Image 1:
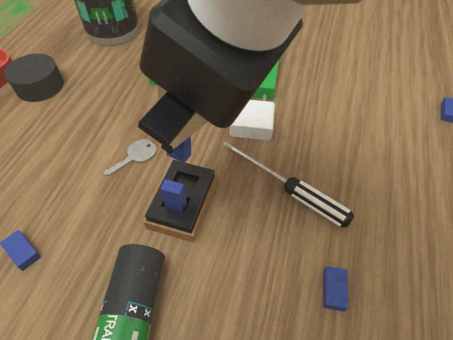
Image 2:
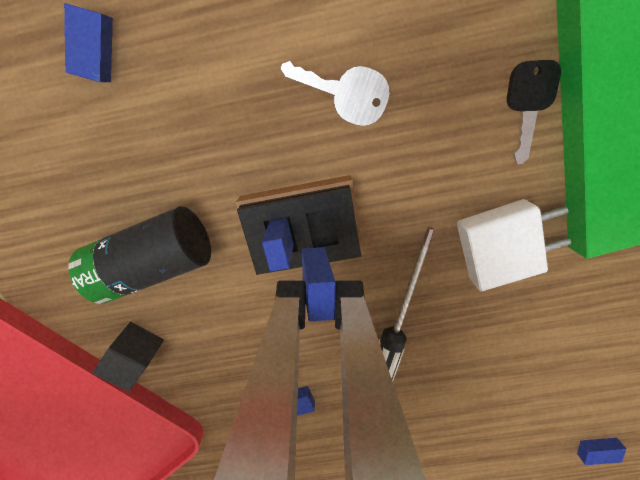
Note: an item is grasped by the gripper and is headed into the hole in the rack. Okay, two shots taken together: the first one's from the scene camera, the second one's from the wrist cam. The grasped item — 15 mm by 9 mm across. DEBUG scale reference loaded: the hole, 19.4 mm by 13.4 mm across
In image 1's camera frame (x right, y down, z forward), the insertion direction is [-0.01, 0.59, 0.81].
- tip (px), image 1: (178,155)
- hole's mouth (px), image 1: (185,180)
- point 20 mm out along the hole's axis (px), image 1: (183,165)
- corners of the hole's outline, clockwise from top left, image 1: (177,170), (199,176), (193,189), (171,183)
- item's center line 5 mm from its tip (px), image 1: (178,150)
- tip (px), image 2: (313,264)
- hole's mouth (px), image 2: (322,229)
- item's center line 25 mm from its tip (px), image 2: (320,298)
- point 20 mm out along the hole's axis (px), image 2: (323,245)
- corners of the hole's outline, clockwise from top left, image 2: (305,213), (332,208), (339,244), (313,248)
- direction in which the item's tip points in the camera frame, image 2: [-0.12, -0.40, 0.91]
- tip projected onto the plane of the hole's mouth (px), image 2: (314,230)
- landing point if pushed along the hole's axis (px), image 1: (183,184)
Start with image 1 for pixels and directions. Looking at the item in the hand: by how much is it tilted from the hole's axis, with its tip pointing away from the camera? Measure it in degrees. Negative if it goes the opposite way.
-5.1
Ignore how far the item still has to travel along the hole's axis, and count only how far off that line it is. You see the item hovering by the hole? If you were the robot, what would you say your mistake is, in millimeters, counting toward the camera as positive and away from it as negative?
+3.6 mm
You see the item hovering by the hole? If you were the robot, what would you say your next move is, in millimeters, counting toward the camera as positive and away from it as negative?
-3.6 mm
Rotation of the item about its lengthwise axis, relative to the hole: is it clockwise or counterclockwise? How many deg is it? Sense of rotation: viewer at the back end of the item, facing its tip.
clockwise, 10.9°
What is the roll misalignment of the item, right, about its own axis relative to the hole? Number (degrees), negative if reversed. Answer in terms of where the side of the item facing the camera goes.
-10.9
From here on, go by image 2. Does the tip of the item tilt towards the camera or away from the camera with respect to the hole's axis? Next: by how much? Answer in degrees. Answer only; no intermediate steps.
towards, 0.3°
